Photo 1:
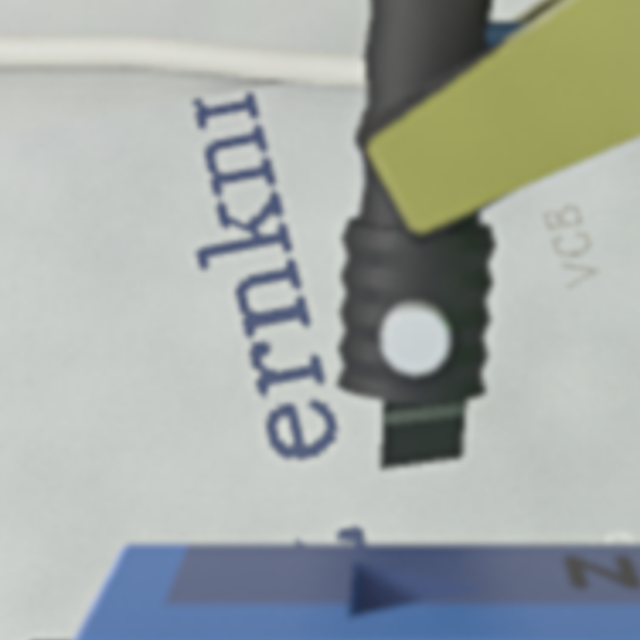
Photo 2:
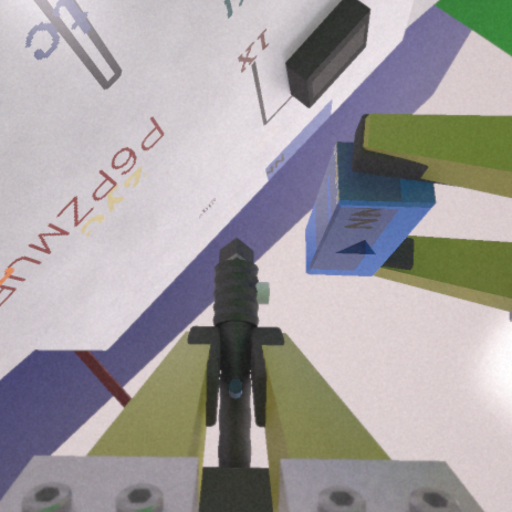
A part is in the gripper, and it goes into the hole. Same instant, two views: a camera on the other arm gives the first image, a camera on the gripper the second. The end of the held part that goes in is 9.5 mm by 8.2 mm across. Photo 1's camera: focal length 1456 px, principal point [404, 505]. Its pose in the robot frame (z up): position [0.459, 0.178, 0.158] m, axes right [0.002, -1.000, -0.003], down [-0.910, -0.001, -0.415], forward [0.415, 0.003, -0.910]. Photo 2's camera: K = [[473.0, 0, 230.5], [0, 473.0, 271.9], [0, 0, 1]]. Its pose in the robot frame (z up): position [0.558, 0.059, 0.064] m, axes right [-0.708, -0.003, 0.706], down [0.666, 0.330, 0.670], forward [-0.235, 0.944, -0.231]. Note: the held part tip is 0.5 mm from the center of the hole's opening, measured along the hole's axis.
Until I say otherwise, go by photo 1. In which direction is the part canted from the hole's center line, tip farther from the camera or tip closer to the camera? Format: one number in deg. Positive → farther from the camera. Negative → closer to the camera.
1

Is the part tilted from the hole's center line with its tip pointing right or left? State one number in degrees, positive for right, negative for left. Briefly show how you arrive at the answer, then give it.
Tip at [407, 457]
30 mm back along its center line: [423, 144]
If it were straight, that would be at [408, 143]
The difference has a component of 15.6 px right
At about 10.99 px/mm, that's 15.6 / 10.99 = 1.4 mm
Its rear end leans asin(1.4 / 30) = 3° that way, so its tip points left
So: -3

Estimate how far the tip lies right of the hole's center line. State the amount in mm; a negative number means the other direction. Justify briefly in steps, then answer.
Tip at [407, 457], hole at [394, 588]
Gap along the axis ≈ 0.5 mm
Pushed straight in, it lands at [407, 462]
Its miss has a component of 13.0 px right
Scale that way ≈ 11.49 px/mm
Offset = 13.0 / 11.49 = 1.1 mm
So: 1.1

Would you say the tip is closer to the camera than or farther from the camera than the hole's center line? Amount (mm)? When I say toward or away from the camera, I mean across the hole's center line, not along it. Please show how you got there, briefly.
Photo 1: tip at [407, 457], hole at [394, 588]
Photo 2: tip at [236, 245], hole at [358, 249]
Let g be the gap along the axis, d the offset away from photo 1's camera, and s the offset to the right in photo 1
s ≈ 1.1 mm
In photo 1 it looks 12.9 mm out along the axis: 0.93 g + 0.37 d = 12.9
In photo 2 it looks -31.8 mm across the axis (right is positive): -0.96 d + 0.26 s = -31.8
Solving: g = 0.6 mm, d = 33.4 mm
So: Farther, 33.4 mm
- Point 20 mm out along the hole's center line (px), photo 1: [394, 330]
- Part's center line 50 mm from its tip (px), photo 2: [234, 440]
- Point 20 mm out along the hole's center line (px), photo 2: [362, 320]
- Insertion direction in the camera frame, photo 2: [0.04, -0.94, 0.33]
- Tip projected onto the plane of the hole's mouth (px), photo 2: [236, 243]

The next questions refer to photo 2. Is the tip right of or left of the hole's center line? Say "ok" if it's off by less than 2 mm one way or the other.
Left

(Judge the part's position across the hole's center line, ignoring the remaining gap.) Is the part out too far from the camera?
No

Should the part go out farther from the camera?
Yes
